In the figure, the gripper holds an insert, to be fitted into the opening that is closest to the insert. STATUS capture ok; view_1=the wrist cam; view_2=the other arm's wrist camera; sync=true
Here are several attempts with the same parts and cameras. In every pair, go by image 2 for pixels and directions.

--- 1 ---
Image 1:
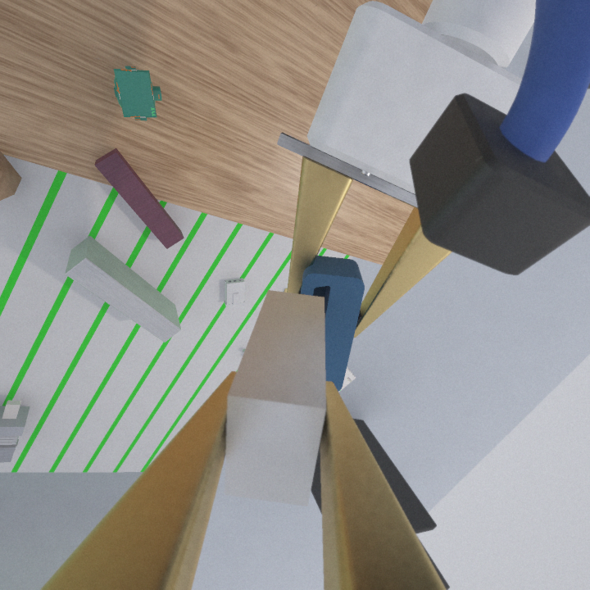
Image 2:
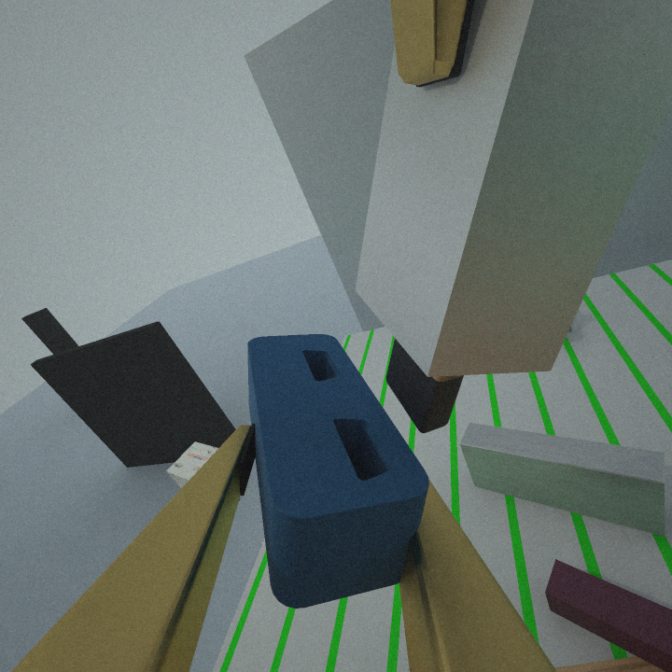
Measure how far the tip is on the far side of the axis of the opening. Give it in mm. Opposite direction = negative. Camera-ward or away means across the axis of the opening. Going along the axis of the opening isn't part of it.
7.4
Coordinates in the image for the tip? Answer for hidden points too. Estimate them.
x=415, y=403
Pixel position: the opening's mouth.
x=362, y=444
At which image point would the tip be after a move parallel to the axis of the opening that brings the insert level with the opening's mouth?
x=410, y=434
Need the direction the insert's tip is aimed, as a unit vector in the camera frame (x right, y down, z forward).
[-0.13, 0.89, 0.44]

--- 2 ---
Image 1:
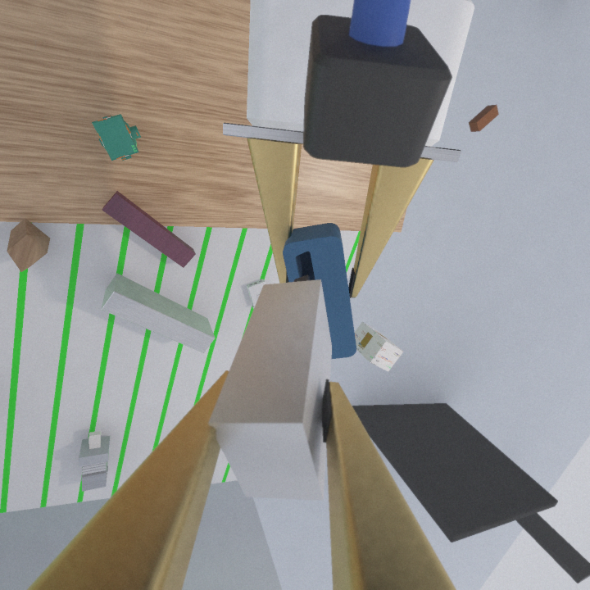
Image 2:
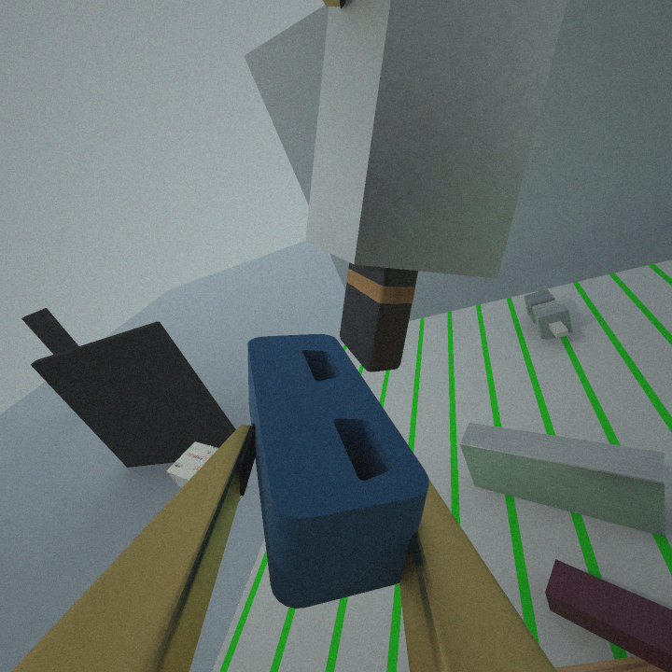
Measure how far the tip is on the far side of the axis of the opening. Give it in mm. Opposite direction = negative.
2.4
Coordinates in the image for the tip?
x=368, y=353
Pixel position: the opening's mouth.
x=362, y=444
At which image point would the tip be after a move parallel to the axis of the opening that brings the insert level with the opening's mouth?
x=358, y=437
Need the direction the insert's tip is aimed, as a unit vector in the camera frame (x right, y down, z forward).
[-0.13, 0.95, 0.28]

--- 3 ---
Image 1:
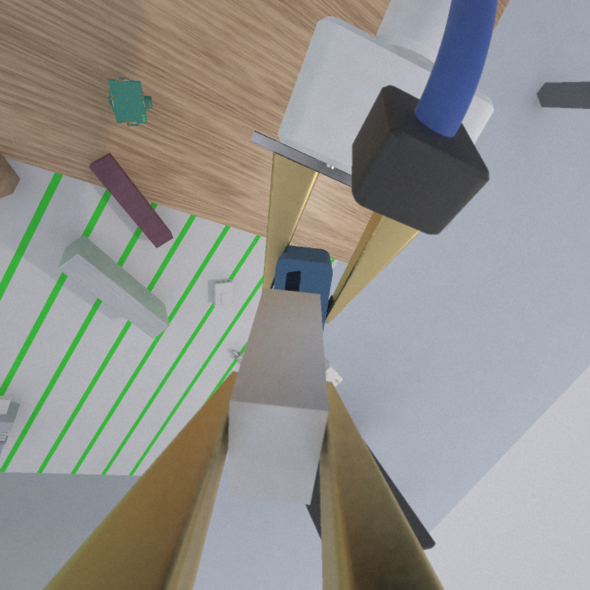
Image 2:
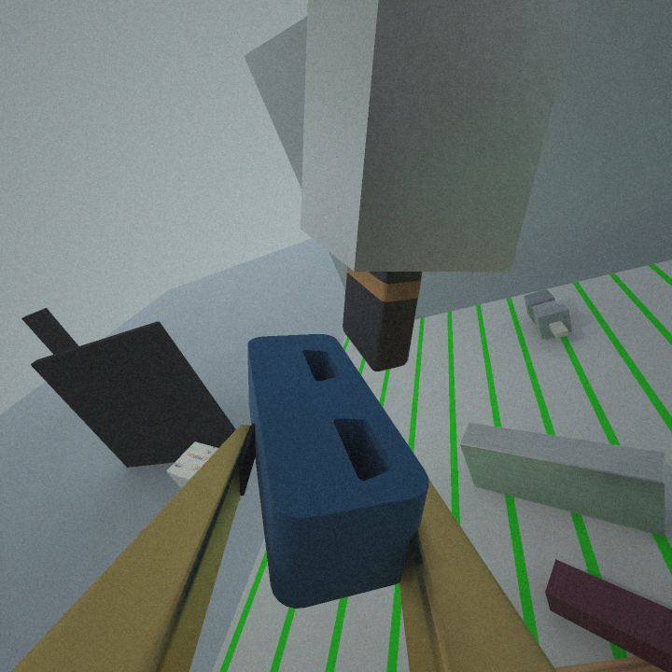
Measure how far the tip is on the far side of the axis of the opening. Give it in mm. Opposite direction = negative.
0.0
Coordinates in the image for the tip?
x=373, y=347
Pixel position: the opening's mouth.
x=362, y=444
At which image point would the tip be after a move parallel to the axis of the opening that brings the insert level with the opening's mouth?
x=362, y=444
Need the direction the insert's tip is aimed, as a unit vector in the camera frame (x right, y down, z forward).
[-0.07, 0.92, 0.38]

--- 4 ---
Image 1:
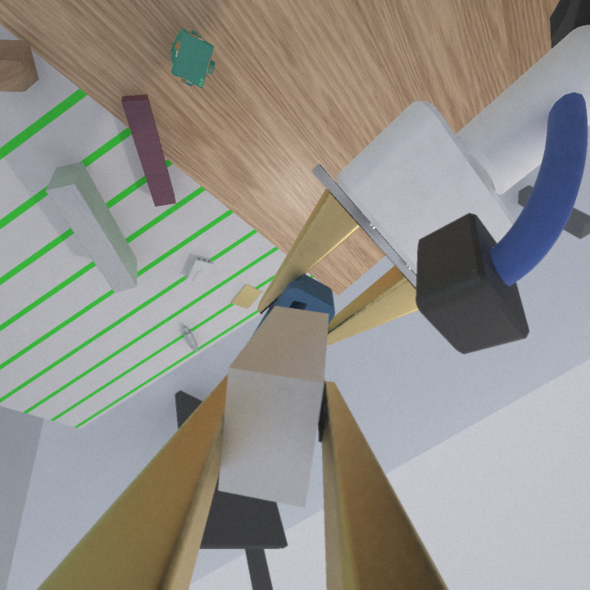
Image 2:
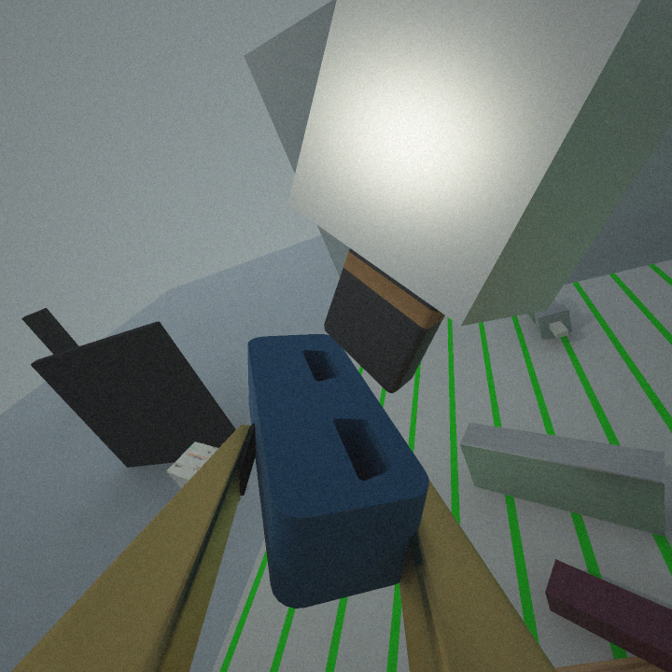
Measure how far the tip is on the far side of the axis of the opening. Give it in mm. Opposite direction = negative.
-6.9
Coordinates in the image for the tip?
x=367, y=355
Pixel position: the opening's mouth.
x=362, y=444
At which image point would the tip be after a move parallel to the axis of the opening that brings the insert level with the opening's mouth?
x=355, y=463
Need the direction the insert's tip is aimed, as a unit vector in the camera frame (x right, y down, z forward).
[-0.30, 0.82, 0.48]

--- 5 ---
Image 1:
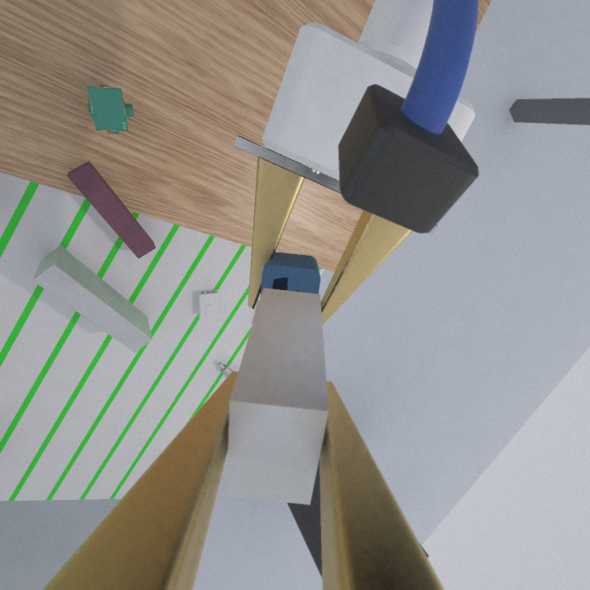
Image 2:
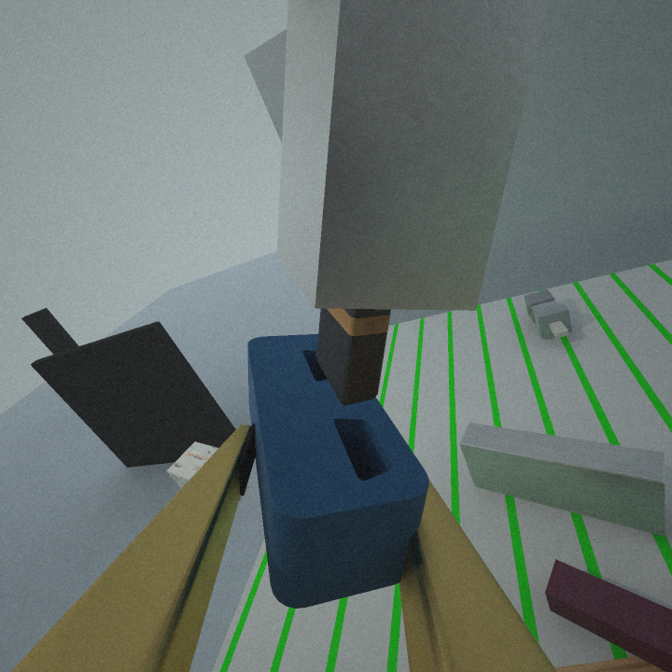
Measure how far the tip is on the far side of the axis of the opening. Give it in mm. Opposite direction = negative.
-3.9
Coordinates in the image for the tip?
x=345, y=379
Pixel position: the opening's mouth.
x=362, y=444
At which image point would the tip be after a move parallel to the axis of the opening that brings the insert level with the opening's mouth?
x=338, y=452
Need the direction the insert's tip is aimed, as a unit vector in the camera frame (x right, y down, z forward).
[-0.10, 0.94, 0.34]

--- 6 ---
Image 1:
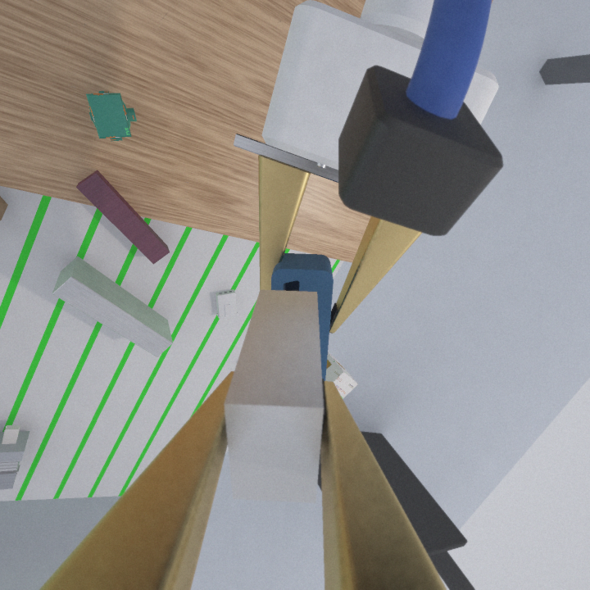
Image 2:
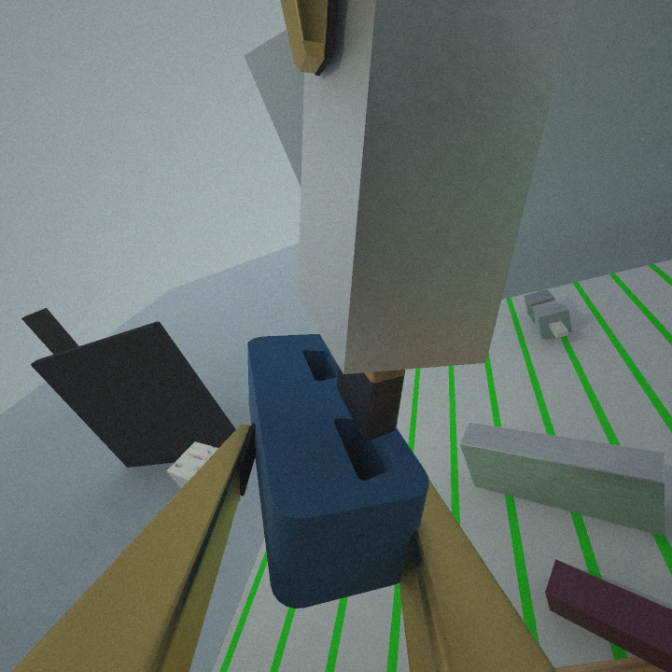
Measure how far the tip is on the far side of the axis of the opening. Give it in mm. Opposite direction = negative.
0.2
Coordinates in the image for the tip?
x=365, y=410
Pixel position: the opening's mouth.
x=362, y=444
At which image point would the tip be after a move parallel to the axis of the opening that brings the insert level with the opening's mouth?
x=361, y=443
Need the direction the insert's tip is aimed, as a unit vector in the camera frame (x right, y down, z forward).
[-0.07, 0.92, 0.38]
